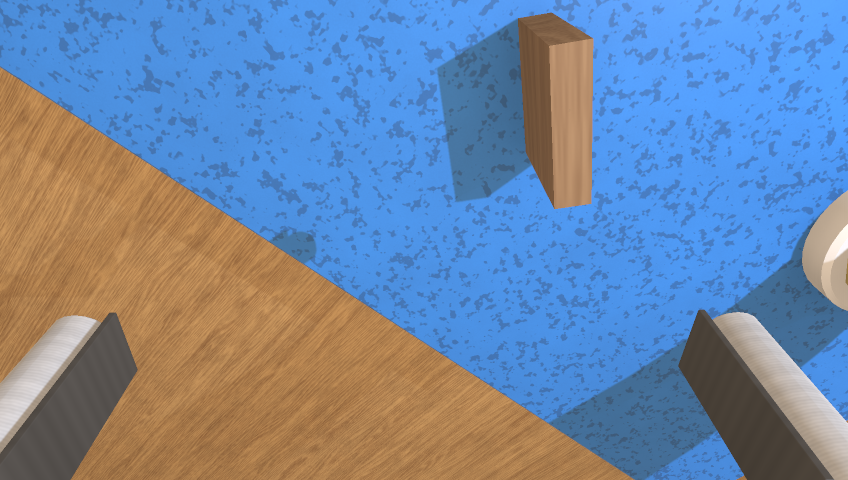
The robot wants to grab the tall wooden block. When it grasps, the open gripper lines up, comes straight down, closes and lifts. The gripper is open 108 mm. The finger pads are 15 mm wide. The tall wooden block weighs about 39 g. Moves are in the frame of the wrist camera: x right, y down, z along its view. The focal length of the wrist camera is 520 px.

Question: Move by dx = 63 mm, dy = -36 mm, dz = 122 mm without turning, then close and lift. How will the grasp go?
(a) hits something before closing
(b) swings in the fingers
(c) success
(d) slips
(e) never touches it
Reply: c

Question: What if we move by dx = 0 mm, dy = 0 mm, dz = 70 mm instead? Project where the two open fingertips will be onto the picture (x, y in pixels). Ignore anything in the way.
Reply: [250, 299] and [580, 298]

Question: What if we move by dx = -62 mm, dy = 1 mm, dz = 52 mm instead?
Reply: [18, 308] and [389, 306]

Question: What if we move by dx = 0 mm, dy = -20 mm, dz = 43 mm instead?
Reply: [217, 238] and [608, 237]

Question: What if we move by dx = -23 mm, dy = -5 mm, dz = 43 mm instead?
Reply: [133, 294] and [525, 292]

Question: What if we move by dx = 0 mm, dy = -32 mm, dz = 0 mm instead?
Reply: [128, 173] and [687, 174]

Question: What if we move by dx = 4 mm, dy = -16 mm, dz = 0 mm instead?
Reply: [147, 258] and [706, 256]

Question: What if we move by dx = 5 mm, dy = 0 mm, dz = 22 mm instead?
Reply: [200, 323] and [660, 320]
